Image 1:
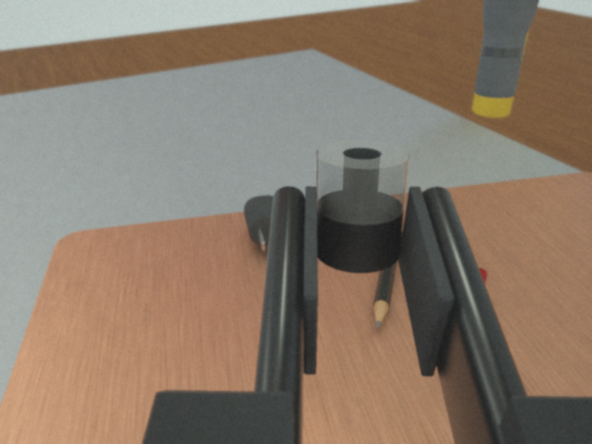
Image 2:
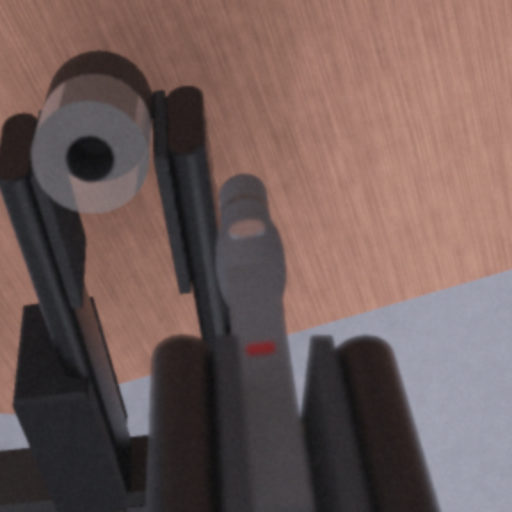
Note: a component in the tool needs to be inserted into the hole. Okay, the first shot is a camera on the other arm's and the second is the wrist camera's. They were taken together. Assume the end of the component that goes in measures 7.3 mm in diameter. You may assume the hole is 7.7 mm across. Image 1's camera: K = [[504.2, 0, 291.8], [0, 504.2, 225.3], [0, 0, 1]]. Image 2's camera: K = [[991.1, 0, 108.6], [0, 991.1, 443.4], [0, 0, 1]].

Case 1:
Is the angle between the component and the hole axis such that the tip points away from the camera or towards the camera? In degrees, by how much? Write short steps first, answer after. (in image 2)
If it were straight, the component would be seen about 26° from end-on
It's seen about 26° from end-on
Its rear end leans 26 - 26 = 0°
Answer: 0°
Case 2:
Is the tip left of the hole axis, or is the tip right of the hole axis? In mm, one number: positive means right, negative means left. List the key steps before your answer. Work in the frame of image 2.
Tip at (242, 194), hole at (90, 159)
Gap along the axis ≈ 13.1 mm
Pushed straight in, it lands at (239, 158)
Its miss has a component of 149.2 px right
Scale that way ≈ 6.05 px/mm
Offset = 149.2 / 6.05 = 24.7 mm
Answer: 24.7
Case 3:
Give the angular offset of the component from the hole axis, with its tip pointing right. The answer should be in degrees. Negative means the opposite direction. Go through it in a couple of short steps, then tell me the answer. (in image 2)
Tip at (242, 194)
50 mm back along its center line: (265, 389)
If it were straight, that would be at (260, 389)
The difference has a component of 5.2 px right
At about 8.68 px/mm, that's 5.2 / 8.68 = 0.6 mm
Its rear end leans asin(0.6 / 50) = 1° that way, so its tip points left
Answer: -1
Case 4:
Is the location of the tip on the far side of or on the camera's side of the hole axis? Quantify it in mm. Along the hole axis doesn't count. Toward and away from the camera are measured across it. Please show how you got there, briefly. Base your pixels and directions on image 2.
Image 2: tip at (242, 194), hole at (90, 159)
Image 1: tip at (494, 94), hole at (362, 153)
Let g be the gap along the axis, d the offset away from image 2's camera, and s the offset to the right in image 2
s ≈ 24.6 mm
In image 2 it looks 0.6 mm out along the axis: 0.41 g + 0.9 d - 0.16 s = 0.6
In image 1 it looks 12.2 mm out along the axis: 0.95 g - 0.31 d - 0.03 s = 12.2
Solving: g = 13.3 mm, d = -1.0 mm
Answer: 1.0 mm to the camera's side
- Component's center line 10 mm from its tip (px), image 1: (504, 39)
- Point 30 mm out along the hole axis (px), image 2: (73, 248)
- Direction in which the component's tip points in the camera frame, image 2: [0.05, -0.64, 0.76]
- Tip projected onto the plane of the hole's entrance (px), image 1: (483, 159)
